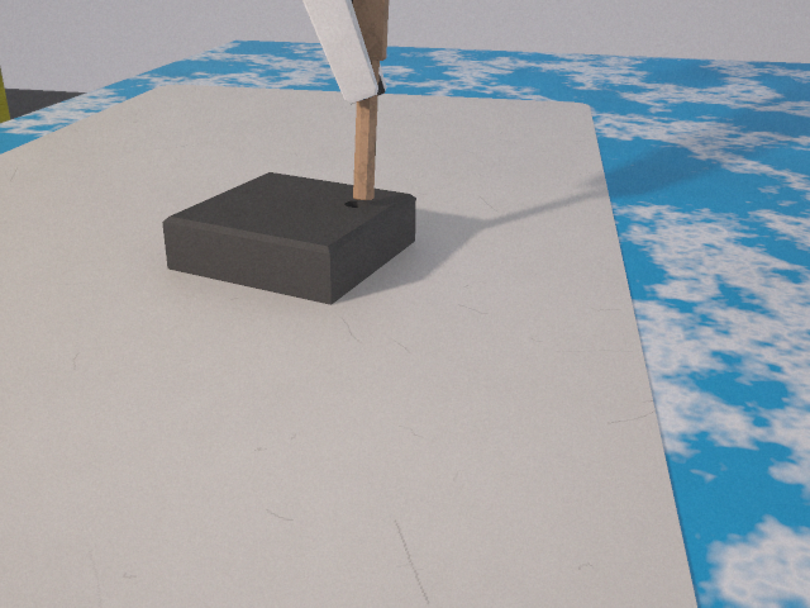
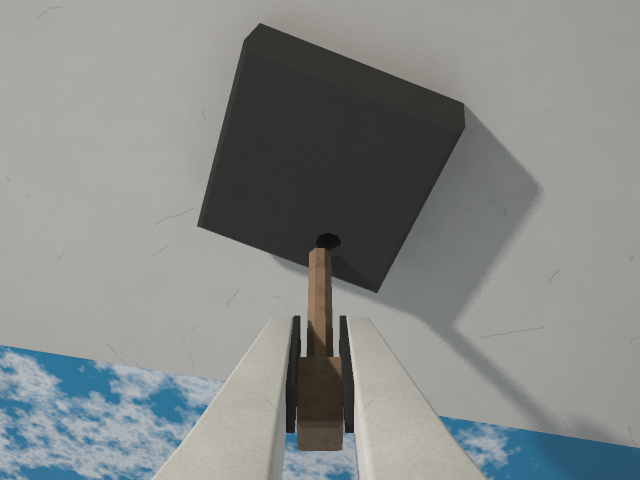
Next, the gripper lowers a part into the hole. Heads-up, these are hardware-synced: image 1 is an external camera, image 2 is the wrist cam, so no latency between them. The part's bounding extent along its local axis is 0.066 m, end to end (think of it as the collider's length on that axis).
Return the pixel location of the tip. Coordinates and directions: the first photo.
(363, 199)
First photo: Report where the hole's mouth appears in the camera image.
(356, 204)
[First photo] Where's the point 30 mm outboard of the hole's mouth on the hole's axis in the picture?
(355, 117)
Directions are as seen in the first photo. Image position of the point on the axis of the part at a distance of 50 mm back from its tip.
(369, 46)
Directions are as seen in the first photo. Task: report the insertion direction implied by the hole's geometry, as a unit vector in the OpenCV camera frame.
[-0.01, 0.91, 0.42]
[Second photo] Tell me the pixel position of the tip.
(320, 255)
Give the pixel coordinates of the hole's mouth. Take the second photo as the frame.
(328, 243)
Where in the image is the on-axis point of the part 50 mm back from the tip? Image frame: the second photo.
(320, 382)
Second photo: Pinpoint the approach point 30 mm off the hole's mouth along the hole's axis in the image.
(311, 307)
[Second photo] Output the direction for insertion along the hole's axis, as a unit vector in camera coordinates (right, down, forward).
[0.17, -0.56, 0.81]
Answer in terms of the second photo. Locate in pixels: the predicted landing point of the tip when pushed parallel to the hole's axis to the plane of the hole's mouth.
(321, 250)
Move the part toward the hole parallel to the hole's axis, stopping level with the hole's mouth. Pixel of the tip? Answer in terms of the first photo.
(363, 206)
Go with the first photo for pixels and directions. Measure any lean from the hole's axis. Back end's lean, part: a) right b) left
a
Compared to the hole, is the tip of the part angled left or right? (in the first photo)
Left.
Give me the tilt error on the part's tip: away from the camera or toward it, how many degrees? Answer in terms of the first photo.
Toward the camera, 9°
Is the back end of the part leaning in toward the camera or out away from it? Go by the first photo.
away
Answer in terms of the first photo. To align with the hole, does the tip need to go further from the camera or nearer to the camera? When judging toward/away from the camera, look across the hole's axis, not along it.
Further
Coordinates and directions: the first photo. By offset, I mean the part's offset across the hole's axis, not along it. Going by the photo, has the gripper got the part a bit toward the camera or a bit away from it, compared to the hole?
A bit toward the camera, 2.8 mm.
